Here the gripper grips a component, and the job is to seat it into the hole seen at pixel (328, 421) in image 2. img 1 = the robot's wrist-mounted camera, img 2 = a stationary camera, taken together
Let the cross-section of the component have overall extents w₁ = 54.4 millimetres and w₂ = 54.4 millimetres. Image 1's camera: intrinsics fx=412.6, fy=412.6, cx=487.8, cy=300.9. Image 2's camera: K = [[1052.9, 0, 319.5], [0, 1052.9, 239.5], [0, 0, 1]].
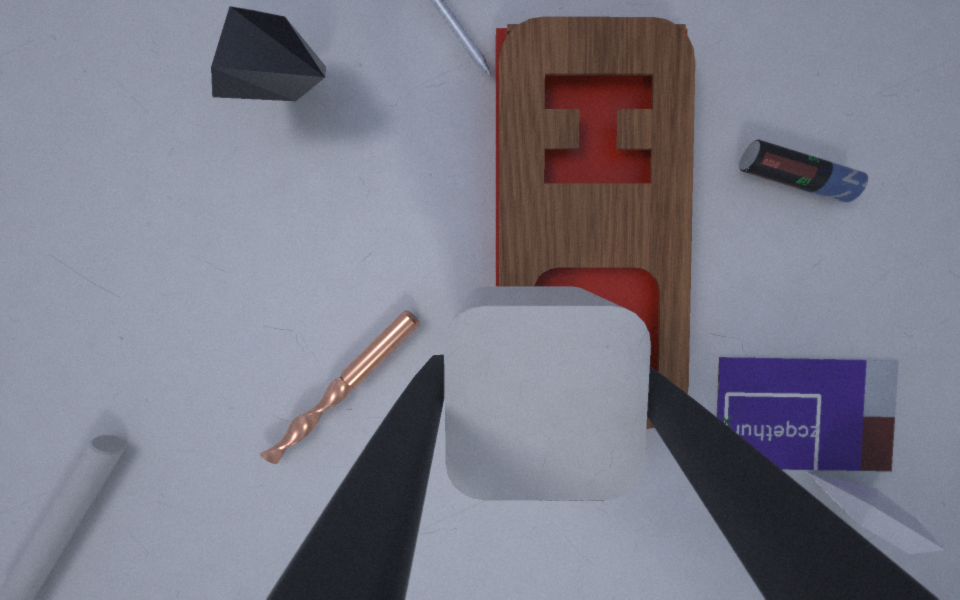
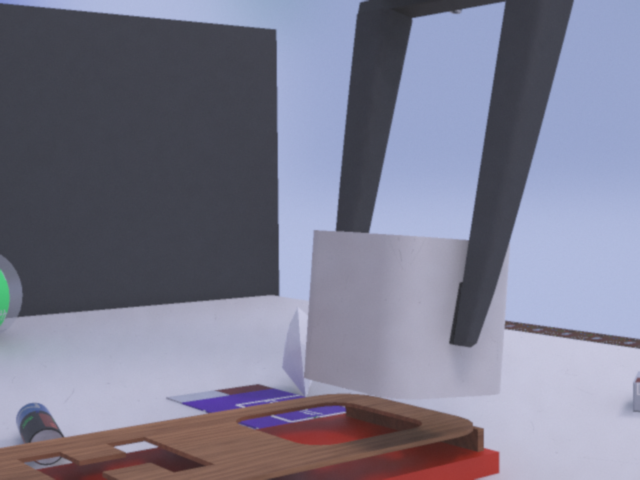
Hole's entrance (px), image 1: [596, 331]
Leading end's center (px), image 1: [527, 355]
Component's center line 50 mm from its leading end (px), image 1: [545, 404]
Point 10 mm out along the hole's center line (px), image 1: [602, 333]
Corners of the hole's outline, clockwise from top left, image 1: [533, 267], [660, 267], [658, 393], [532, 394]
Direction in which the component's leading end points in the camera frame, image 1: [0.00, -0.13, 0.99]
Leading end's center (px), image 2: [401, 384]
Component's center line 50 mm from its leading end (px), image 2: [410, 241]
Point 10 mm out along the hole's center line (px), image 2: [328, 394]
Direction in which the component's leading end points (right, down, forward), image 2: [-0.07, 1.00, 0.00]
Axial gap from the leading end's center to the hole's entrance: 17.6 mm
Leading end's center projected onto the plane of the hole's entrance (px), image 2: [401, 434]
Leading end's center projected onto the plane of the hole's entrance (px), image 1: [523, 348]

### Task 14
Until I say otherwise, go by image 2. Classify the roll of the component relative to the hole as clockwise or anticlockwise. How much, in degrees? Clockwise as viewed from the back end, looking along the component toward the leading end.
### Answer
0 degrees

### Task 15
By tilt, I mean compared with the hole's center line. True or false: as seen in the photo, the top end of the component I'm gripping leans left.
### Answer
False

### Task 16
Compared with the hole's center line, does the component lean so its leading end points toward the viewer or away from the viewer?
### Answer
Toward

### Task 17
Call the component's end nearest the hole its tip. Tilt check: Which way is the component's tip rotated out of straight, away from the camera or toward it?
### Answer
The tip is rotated 3° toward the camera.

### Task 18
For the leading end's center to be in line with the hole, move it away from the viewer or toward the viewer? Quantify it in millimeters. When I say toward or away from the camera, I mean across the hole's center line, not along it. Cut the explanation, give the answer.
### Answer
Away, 19.2 mm

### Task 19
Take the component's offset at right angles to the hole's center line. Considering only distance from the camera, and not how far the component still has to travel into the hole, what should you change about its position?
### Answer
Move it farther from the camera
